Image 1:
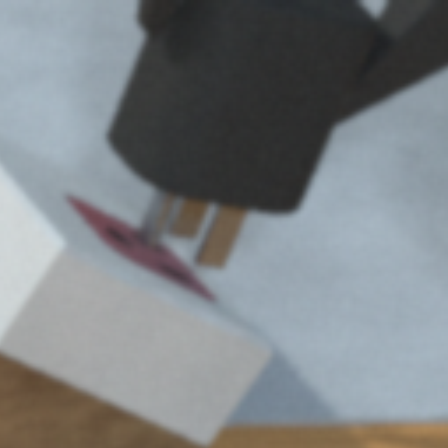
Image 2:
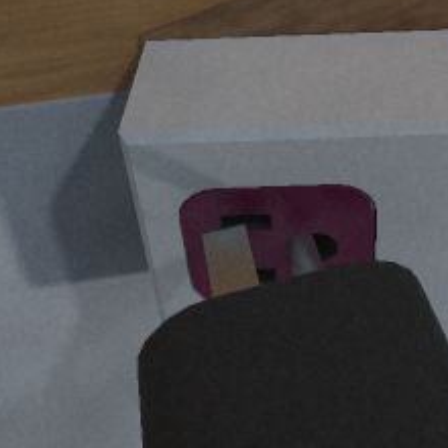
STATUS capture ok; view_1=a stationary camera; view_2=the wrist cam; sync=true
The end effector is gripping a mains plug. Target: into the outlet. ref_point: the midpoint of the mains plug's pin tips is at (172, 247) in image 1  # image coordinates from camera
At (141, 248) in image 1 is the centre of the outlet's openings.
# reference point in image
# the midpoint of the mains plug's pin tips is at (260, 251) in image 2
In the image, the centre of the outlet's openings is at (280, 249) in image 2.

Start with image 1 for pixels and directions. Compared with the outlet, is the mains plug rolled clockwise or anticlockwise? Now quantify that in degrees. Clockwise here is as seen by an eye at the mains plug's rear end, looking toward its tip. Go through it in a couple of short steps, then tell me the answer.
Across its tip, its midline runs from (136, 241) to (207, 253)
Matched to the outlet, that would run from (136, 241) to (207, 253)
So it's rolled about 0°
Final answer: 0°

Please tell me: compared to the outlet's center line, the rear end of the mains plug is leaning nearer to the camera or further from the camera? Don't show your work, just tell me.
nearer

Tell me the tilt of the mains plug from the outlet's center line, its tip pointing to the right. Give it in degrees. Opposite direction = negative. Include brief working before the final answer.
Tip at (172, 247)
50 mm back along its center line: (269, 9)
If it were straight, that would be at (322, 29)
The difference has a component of 54.5 px to the left
At about 5.33 px/mm, that's 54.5 / 5.33 = 10.2 mm
Its rear end leans asin(10.2 / 50) = 12° that way, so its tip points to the right
Final answer: 12

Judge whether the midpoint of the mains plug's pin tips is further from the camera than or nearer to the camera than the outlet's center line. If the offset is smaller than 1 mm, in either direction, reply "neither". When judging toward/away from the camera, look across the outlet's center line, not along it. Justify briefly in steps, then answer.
Image 1: tip at (172, 247), outlet at (141, 248)
Image 2: tip at (260, 251), outlet at (280, 249)
Let g be the gap along the axis, d the offset away from image 1's camera, and s the offset to the right in image 1
s ≈ 4.8 mm
In image 1 it looks 3.3 mm out along the axis: 0.98 g + 0.18 d = 3.3
In image 2 it looks -2.9 mm across the axis (right is positive): -0.55 d - 0.84 s = -2.9
Solving: g = 3.7 mm, d = -2.1 mm
Final answer: nearer
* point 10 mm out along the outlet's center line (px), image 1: (170, 205)
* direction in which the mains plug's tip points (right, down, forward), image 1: [-0.32, 0.81, 0.49]
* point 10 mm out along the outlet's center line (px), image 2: (279, 306)
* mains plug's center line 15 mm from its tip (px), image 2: (284, 342)
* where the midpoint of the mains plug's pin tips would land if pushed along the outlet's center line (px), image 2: (261, 230)
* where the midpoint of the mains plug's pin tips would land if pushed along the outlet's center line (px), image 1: (161, 263)

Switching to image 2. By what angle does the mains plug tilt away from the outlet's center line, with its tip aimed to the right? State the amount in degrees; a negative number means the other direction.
-14

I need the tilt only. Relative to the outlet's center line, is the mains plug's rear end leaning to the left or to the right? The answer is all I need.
right

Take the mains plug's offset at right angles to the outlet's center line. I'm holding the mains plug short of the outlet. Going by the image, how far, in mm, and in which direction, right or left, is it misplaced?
3.0 mm, left
